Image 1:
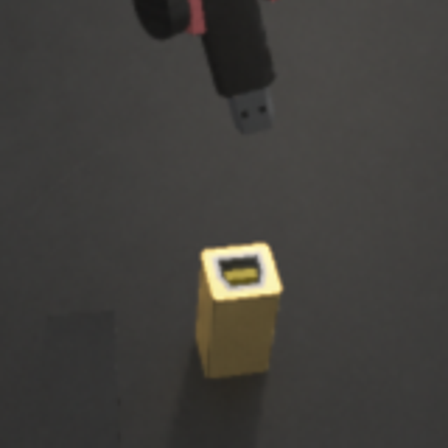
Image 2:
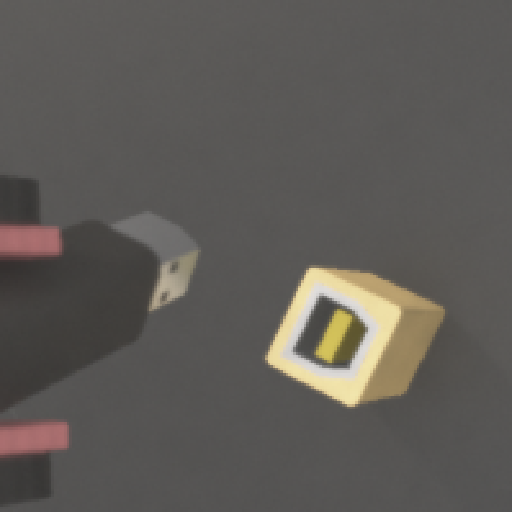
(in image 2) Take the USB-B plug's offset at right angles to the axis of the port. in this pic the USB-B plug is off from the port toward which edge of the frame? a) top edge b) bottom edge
a
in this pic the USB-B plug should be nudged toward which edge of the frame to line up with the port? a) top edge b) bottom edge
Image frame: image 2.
b
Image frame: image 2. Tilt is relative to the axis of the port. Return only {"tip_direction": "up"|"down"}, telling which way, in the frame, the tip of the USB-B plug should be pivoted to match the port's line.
{"tip_direction": "down"}
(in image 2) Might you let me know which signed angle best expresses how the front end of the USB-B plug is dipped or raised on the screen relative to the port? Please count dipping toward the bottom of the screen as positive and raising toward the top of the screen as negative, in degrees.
-14°
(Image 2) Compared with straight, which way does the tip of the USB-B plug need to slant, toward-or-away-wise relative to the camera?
Away from the camera
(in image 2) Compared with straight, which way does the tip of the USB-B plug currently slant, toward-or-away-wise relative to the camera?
Toward the camera
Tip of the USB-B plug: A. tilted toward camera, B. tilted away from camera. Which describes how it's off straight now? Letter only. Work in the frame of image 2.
A
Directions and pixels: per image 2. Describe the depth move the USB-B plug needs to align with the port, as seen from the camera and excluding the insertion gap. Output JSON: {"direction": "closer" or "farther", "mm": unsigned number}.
{"direction": "closer", "mm": 11.3}
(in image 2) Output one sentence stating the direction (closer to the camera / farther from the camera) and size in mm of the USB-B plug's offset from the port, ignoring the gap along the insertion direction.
The USB-B plug is 11.3 mm farther from the camera.
